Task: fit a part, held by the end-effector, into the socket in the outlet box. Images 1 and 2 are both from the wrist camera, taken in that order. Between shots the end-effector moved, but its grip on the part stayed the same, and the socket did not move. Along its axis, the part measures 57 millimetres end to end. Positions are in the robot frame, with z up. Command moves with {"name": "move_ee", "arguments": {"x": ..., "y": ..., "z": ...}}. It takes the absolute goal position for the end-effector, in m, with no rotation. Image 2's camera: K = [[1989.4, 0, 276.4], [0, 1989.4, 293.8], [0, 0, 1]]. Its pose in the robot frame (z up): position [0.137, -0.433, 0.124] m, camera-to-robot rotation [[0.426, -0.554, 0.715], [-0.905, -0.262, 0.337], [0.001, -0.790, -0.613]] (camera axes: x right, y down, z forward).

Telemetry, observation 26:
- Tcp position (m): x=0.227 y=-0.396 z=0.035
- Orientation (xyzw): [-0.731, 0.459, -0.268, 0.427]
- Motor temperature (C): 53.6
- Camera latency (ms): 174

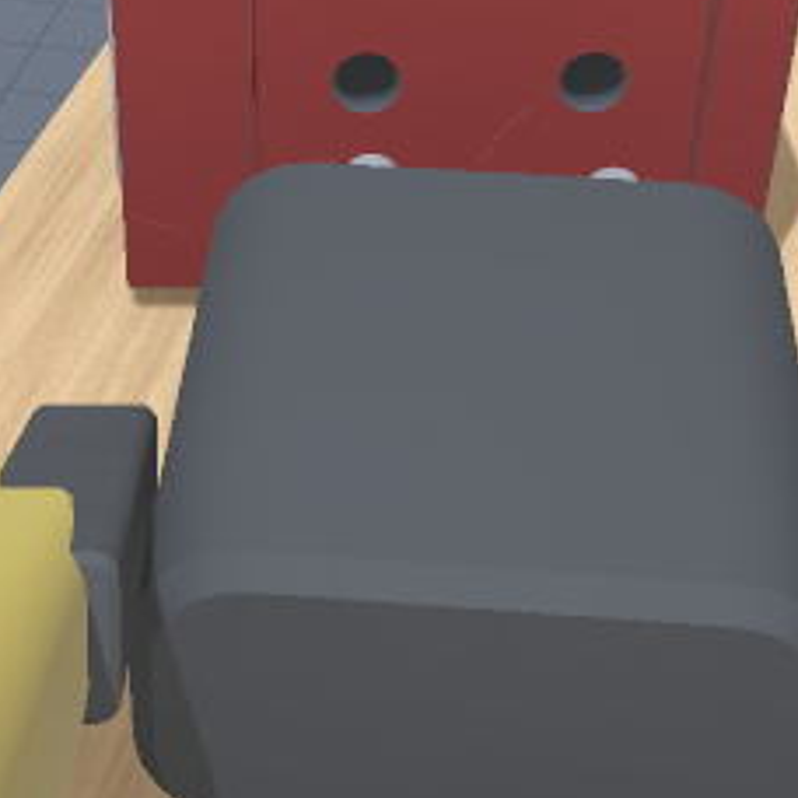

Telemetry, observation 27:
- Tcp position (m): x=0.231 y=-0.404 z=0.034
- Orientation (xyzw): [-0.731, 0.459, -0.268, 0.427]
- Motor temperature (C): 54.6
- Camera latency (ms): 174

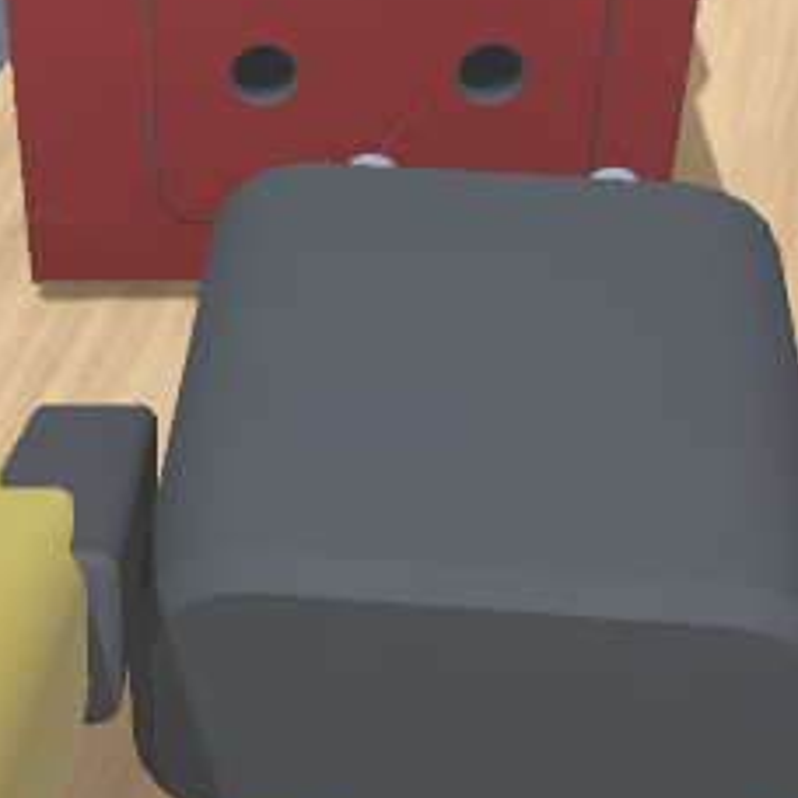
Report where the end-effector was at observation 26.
x=0.227 y=-0.396 z=0.035
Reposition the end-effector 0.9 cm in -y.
{"name": "move_ee", "arguments": {"x": 0.231, "y": -0.413, "z": 0.034}}
